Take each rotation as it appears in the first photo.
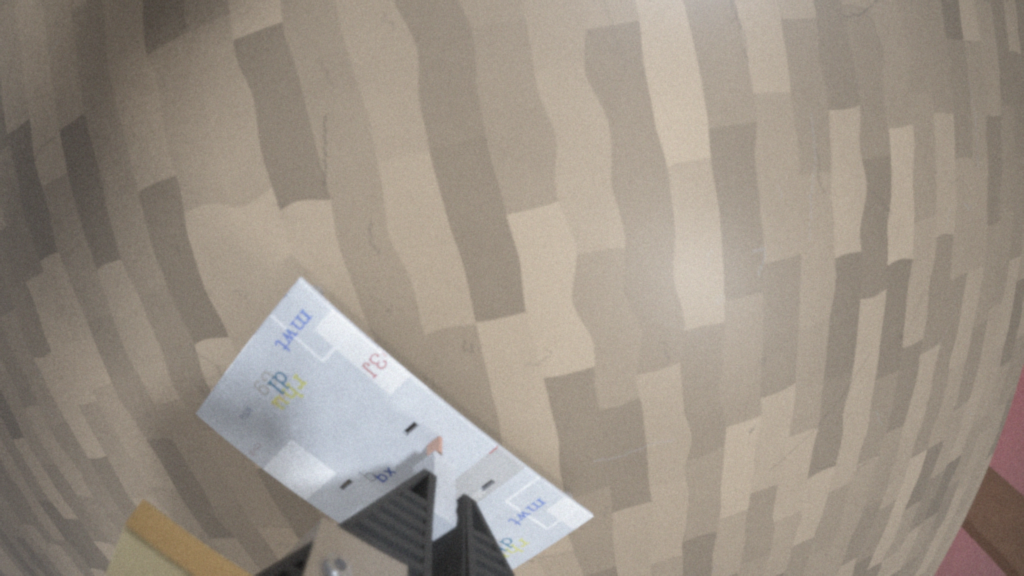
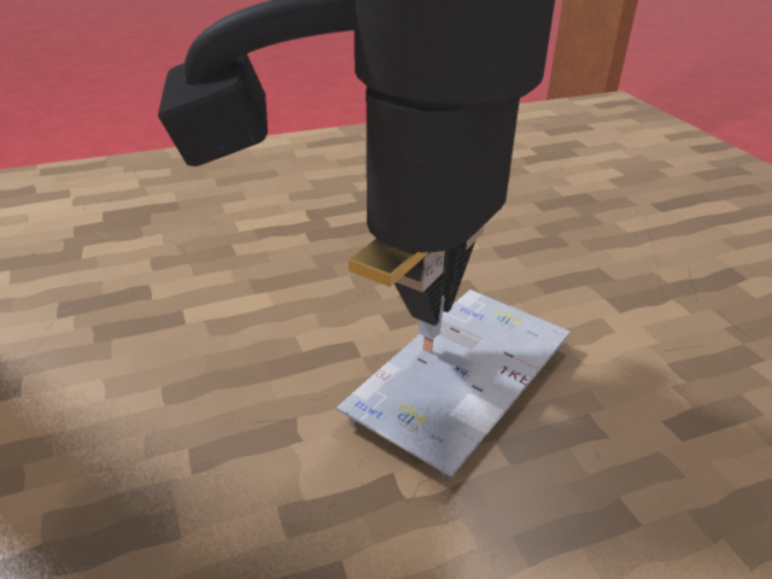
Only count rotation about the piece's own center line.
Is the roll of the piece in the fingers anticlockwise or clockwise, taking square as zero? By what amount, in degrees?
clockwise, 5°
